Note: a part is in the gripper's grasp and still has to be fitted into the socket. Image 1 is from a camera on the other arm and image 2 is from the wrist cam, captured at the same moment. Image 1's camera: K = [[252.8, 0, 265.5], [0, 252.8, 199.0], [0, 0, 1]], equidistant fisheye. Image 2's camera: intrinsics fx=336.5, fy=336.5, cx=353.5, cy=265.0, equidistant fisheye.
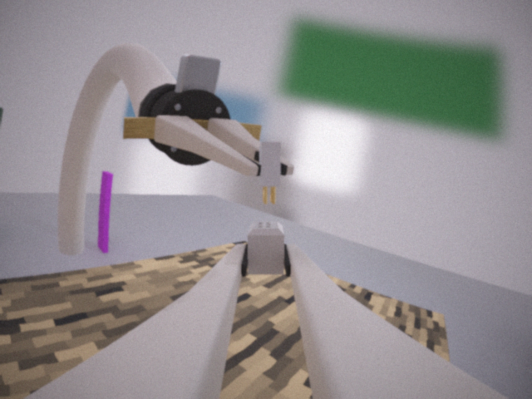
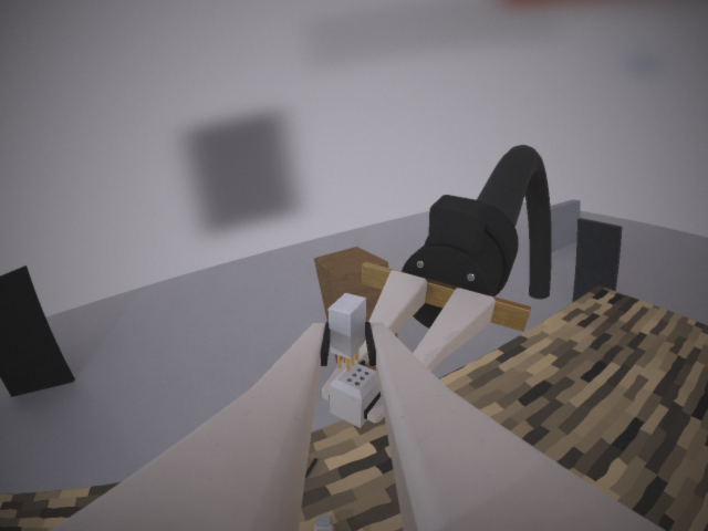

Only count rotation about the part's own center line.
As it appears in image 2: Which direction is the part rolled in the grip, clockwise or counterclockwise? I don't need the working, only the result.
Clockwise
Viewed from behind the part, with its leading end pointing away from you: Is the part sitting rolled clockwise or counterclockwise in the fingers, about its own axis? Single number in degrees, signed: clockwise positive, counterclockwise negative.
28
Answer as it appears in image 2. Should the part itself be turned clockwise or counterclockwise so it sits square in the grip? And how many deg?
Counterclockwise, 28°
